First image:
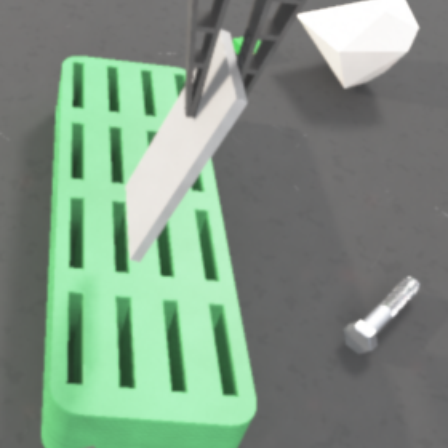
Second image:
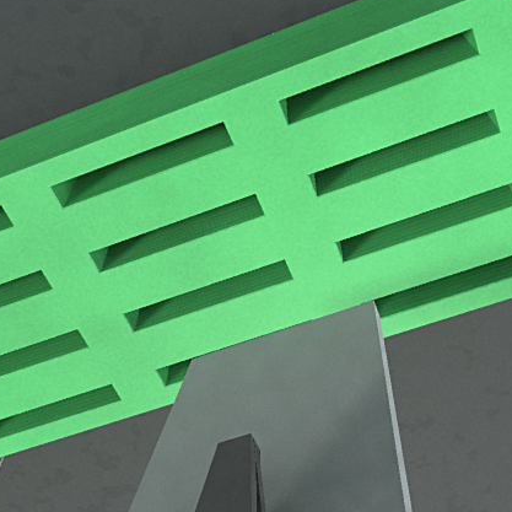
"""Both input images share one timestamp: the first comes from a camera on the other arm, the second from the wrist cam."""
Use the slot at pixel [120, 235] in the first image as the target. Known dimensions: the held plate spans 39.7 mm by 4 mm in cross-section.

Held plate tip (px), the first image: (132, 222)
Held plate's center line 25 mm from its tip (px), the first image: (161, 176)
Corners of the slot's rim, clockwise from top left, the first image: (112, 201), (125, 202), (129, 272), (115, 271)
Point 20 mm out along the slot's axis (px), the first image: (128, 199)
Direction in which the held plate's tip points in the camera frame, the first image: [-0.39, 0.67, 0.63]
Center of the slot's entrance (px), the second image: (207, 297)
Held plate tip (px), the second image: (284, 338)
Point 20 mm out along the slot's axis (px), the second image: (201, 348)
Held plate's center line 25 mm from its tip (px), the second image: (276, 393)
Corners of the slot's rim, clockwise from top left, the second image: (123, 314), (284, 259), (293, 279), (134, 332)
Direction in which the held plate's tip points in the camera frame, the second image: [0.09, -0.24, 0.97]
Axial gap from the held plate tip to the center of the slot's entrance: 25 mm
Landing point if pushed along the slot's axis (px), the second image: (281, 273)
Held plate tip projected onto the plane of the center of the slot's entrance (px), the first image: (121, 268)

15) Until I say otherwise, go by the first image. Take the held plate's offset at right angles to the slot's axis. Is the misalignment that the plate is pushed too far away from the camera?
No

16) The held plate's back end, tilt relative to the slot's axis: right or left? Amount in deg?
15° right

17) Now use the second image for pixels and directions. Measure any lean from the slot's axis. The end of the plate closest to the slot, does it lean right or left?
It leans right.

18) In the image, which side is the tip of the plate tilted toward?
Right

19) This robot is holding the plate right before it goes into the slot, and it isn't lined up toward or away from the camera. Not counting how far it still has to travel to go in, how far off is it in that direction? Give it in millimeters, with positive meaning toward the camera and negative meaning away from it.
+7 mm

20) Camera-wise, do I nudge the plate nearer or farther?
farther
